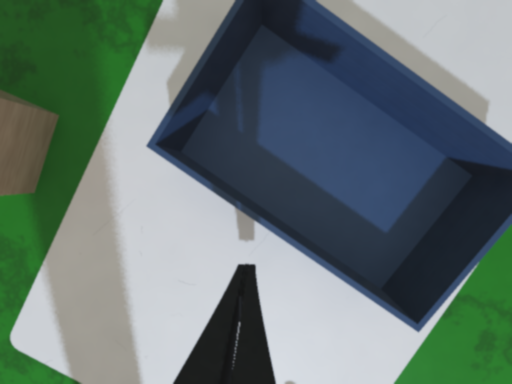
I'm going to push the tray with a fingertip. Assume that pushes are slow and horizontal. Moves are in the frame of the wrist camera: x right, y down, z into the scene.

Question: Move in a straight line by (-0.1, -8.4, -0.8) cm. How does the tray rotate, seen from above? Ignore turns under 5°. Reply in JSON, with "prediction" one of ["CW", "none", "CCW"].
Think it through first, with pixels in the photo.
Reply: The push goes from (246, 273) to (245, 156).
In the photo, it goes mostly up.
The center of mass is at (328, 162).
The push's line passes left of the center of mass.
Pushing up, left of the center of mass, turns it clockwise.
Answer: {"prediction": "CW"}

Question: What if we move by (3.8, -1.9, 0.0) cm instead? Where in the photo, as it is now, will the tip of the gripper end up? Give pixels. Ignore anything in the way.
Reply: (298, 247)

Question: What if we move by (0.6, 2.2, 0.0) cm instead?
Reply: (255, 303)

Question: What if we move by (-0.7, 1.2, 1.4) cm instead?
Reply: (238, 280)

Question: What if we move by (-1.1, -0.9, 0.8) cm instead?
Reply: (232, 257)
